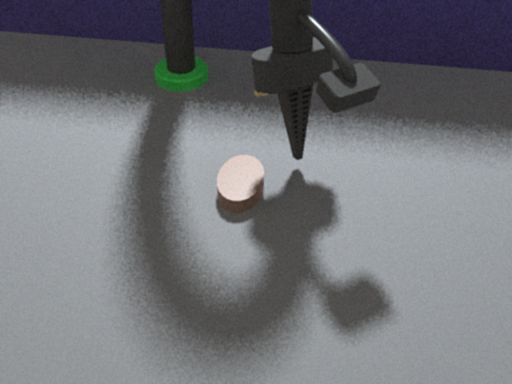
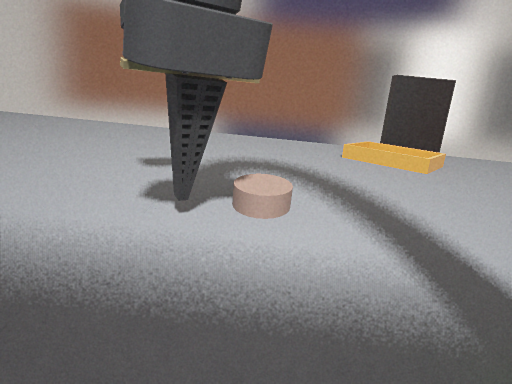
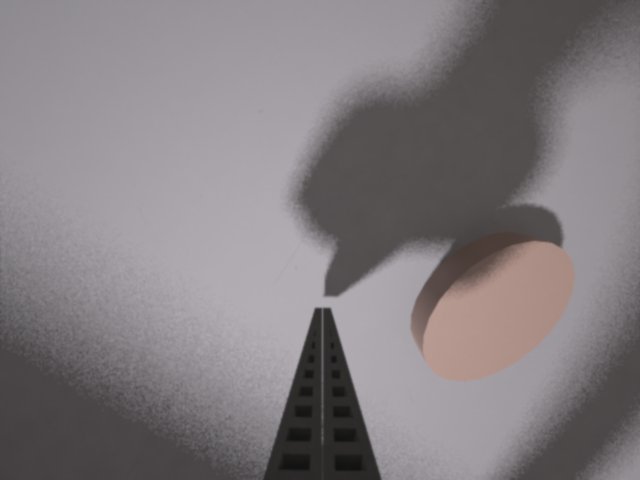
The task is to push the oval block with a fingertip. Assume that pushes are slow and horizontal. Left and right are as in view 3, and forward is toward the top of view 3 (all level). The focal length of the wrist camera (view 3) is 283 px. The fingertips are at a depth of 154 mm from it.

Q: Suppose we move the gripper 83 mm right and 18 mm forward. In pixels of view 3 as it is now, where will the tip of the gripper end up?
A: (480, 285)

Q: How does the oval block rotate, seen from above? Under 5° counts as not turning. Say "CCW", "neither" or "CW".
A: CW
